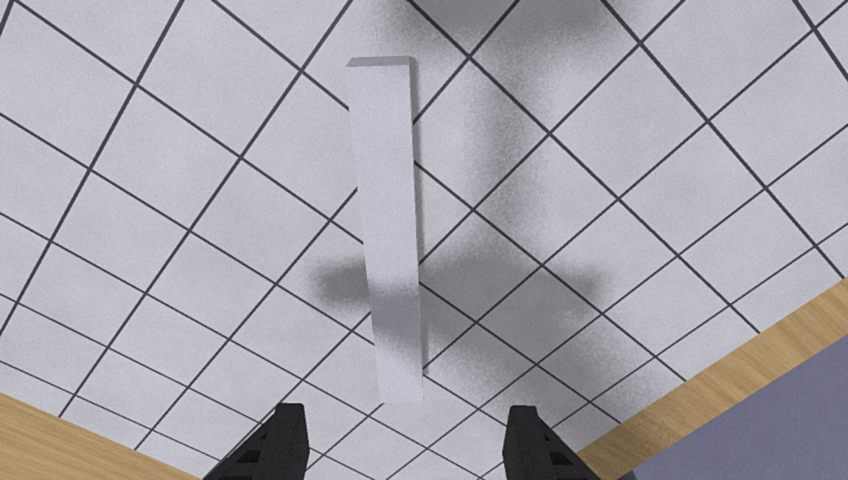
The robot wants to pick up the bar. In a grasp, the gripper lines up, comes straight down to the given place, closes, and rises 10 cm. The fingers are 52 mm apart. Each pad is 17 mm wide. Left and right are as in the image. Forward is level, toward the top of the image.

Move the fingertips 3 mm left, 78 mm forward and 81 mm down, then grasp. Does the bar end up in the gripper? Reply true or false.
true

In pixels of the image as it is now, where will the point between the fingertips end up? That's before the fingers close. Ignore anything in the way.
[397, 64]

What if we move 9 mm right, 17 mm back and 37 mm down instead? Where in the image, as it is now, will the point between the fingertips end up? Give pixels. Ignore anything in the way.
[434, 373]

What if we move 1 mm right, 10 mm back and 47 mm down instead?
[412, 339]

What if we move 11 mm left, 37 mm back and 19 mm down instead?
[376, 457]

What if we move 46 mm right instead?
[579, 426]

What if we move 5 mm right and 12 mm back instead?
[427, 458]

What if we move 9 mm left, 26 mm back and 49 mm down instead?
[386, 366]
